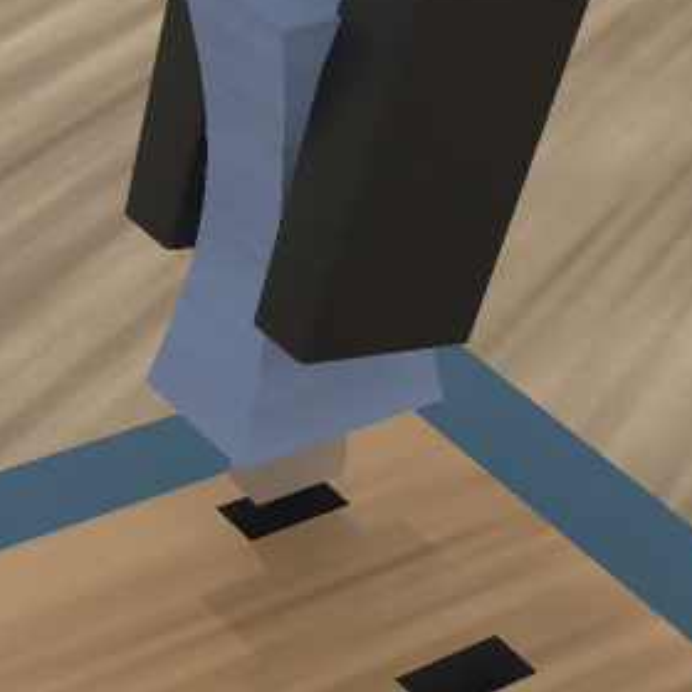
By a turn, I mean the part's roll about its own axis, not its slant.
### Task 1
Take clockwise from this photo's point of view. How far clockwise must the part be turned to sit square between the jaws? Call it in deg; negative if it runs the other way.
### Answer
0
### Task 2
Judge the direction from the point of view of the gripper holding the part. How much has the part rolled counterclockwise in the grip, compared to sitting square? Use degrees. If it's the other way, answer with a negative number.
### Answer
0
